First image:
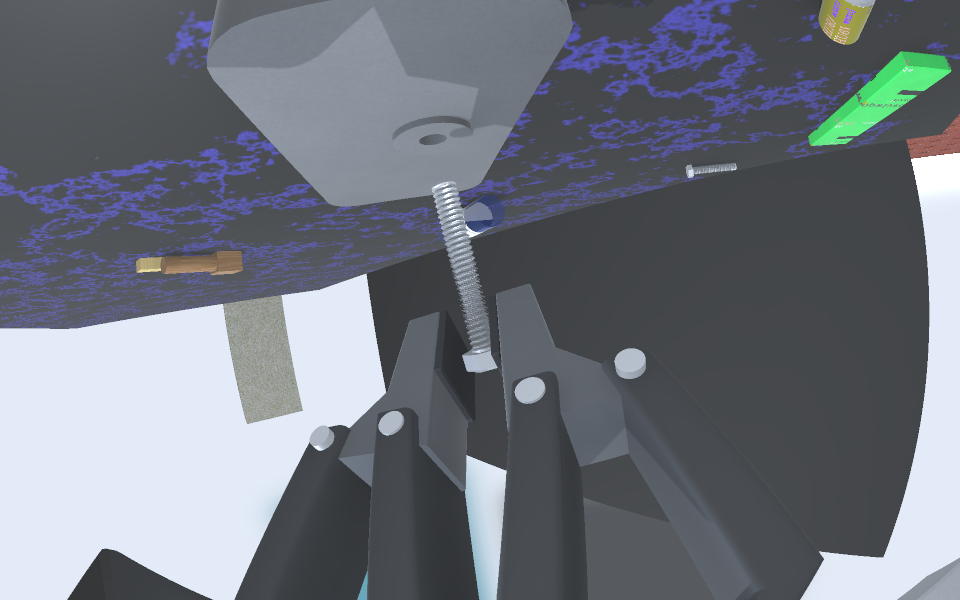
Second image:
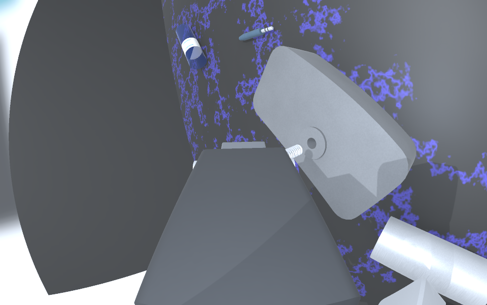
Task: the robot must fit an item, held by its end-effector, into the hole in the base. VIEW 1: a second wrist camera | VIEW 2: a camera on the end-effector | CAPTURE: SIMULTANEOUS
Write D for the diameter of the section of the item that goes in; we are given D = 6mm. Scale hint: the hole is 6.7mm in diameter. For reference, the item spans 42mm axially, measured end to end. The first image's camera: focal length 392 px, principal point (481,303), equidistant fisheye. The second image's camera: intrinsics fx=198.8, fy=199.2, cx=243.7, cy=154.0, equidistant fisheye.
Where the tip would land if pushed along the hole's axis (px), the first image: (437,138)
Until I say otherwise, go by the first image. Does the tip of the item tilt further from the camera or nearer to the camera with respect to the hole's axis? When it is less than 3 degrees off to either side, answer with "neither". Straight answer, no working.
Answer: neither
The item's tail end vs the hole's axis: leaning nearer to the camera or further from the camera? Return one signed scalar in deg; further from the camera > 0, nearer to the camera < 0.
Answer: -1
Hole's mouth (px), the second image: (311,143)
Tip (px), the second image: (298,149)
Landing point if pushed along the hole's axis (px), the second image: (311,145)
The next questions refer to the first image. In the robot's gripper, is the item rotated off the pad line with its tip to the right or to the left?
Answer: Right
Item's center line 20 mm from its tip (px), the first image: (464,269)
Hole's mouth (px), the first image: (432,139)
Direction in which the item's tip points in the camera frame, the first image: [-0.24, -0.97, -0.03]
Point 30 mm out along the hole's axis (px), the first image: (450,264)
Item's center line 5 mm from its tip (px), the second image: (292,152)
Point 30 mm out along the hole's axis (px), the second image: (274,154)
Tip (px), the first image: (443,185)
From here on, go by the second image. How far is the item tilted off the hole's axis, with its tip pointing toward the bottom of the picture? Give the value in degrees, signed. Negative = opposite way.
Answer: -4
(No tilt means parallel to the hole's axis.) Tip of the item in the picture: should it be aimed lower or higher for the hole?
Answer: lower
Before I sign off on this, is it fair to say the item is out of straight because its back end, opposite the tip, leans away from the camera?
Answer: Yes
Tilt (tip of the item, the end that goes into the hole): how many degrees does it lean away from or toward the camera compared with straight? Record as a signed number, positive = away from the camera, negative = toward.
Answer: -4°
